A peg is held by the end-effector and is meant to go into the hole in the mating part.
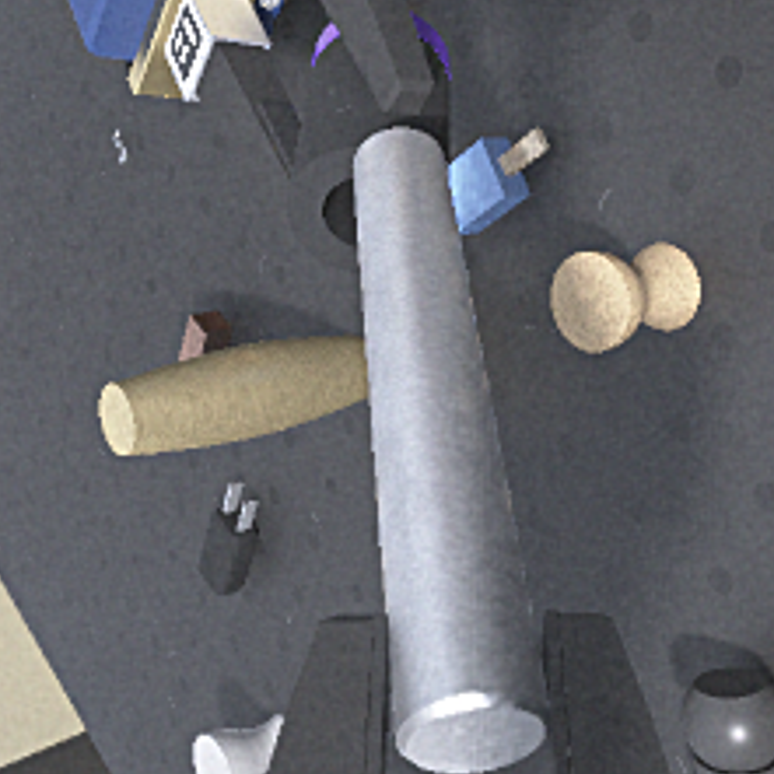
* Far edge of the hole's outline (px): (366, 249)
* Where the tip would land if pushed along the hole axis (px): (399, 159)

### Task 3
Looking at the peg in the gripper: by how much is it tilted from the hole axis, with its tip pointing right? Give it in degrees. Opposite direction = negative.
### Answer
-6.3

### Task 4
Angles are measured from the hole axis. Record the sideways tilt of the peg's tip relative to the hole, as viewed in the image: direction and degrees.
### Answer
Left, 6.3°
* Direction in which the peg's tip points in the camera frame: [-0.12, -0.67, 0.73]
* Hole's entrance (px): (368, 214)

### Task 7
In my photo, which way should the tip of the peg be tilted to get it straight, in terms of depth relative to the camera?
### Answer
Toward the camera
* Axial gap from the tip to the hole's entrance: 1.4 mm
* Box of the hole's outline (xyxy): [322, 176, 414, 249]

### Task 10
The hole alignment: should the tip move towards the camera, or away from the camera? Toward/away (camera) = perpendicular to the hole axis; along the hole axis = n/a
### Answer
Away

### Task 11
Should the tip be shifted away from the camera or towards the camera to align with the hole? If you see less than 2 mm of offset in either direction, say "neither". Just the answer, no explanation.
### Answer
Away
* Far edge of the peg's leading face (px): (396, 198)
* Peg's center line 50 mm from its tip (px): (430, 398)

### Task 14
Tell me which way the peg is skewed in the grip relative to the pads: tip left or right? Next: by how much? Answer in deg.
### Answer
Left, 6.5°
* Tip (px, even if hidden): (399, 165)
